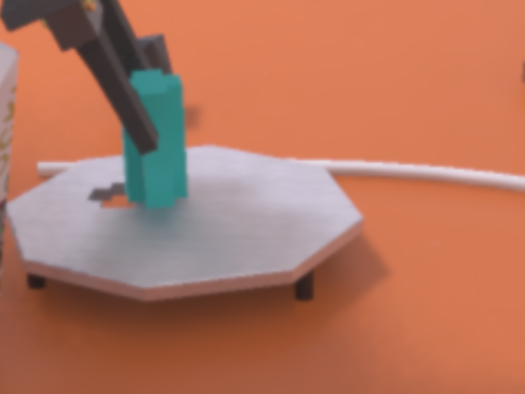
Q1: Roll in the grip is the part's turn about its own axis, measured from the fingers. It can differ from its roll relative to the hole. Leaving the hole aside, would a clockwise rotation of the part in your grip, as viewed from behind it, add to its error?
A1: No
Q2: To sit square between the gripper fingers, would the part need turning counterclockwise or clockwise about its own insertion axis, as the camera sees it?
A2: Clockwise
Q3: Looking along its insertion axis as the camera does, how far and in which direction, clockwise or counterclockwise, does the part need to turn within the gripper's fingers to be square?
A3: It needs to turn 9° clockwise in the fingers.
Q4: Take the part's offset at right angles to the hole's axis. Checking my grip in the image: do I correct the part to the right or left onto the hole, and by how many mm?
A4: Left, 9 mm
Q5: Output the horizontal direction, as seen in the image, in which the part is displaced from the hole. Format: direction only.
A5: right
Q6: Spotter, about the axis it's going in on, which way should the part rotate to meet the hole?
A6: Clockwise
